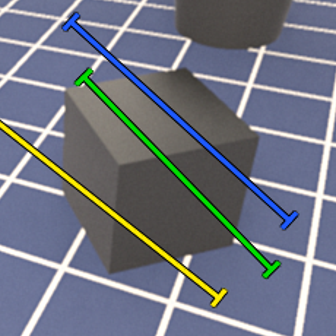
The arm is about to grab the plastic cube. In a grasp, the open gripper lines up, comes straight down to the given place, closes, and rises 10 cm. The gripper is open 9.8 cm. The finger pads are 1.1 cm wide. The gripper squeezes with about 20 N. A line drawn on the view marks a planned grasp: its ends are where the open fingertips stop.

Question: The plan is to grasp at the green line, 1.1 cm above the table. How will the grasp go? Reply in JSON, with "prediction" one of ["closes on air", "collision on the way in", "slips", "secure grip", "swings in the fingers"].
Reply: {"prediction": "secure grip"}
